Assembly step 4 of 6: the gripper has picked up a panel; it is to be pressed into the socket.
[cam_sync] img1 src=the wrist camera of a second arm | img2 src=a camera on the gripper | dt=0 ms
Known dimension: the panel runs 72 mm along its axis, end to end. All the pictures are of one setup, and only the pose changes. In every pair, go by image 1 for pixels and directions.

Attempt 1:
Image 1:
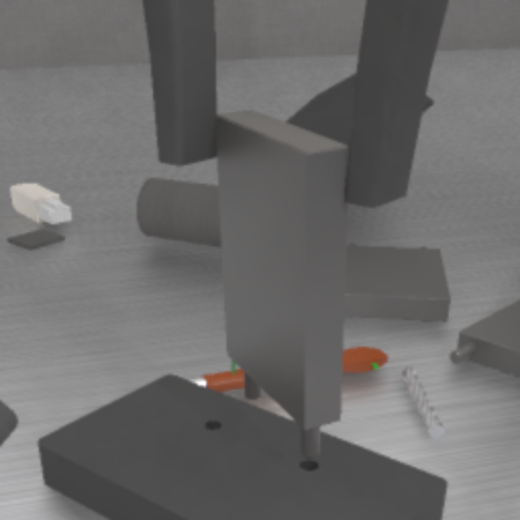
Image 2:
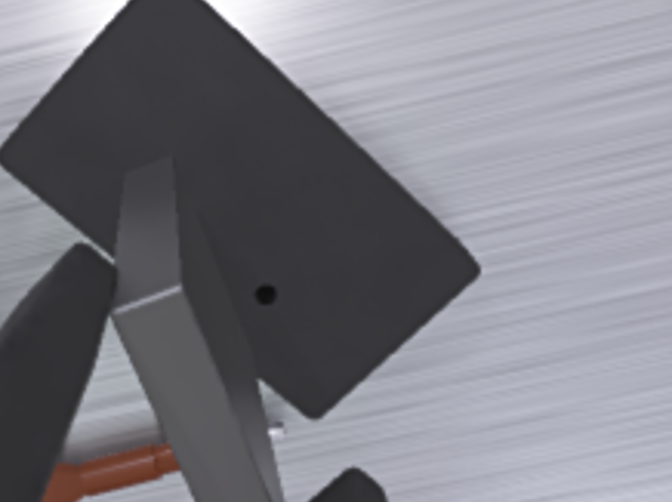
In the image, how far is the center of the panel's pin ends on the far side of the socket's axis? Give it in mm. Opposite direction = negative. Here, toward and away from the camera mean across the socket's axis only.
-3.5
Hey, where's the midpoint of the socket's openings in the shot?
[259, 444]

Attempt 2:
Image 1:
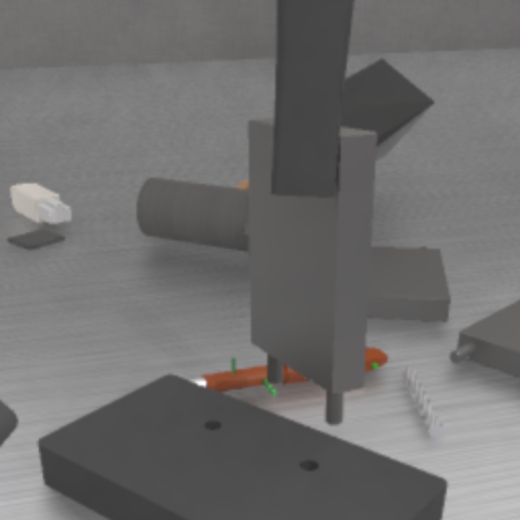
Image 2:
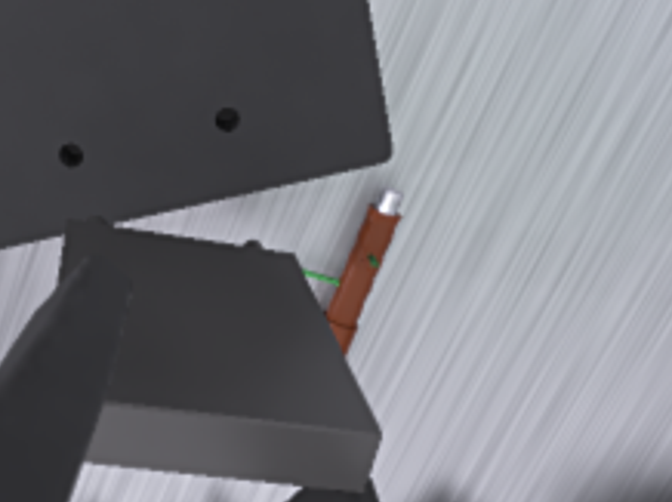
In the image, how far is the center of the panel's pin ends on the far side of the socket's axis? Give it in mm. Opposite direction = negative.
+17.0
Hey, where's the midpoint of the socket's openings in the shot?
[259, 444]

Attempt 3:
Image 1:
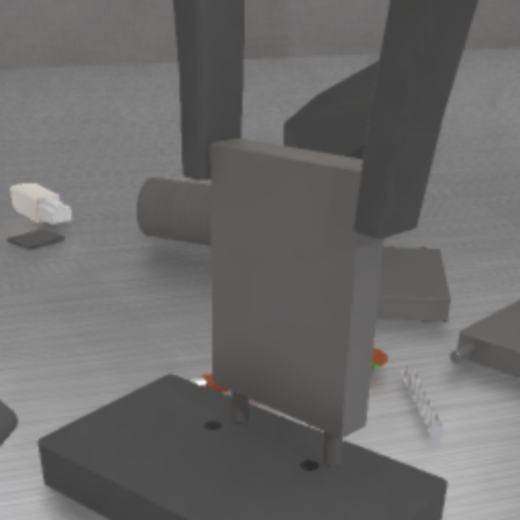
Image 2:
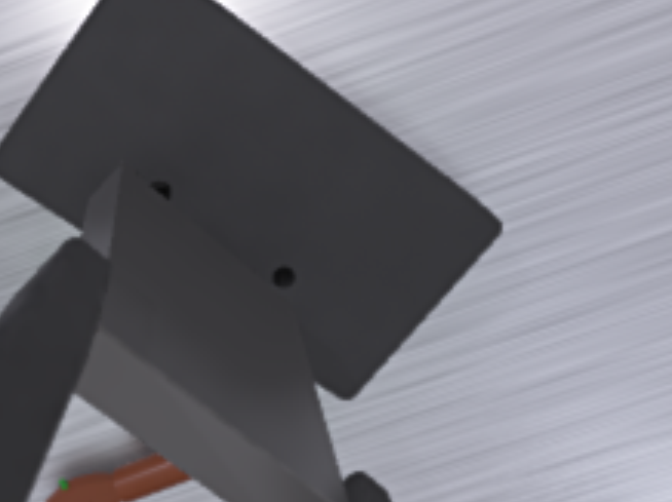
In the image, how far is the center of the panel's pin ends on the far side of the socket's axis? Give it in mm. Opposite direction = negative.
-2.4
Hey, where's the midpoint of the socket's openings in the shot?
[259, 444]

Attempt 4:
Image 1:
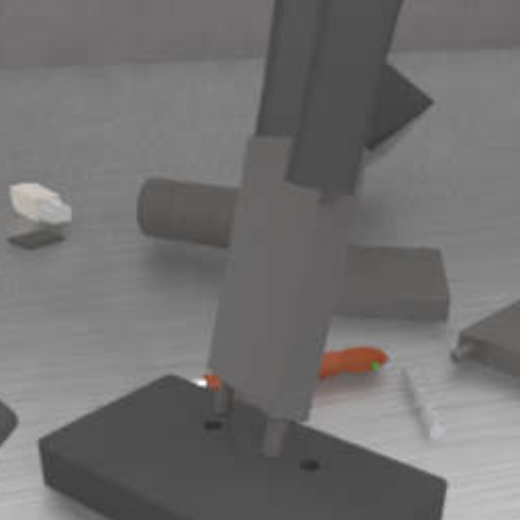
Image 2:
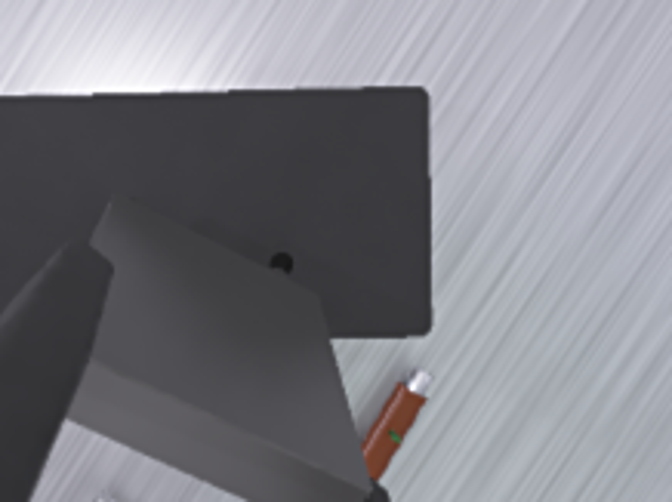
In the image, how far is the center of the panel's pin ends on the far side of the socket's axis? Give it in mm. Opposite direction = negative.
-3.8
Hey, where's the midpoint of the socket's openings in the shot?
[259, 444]
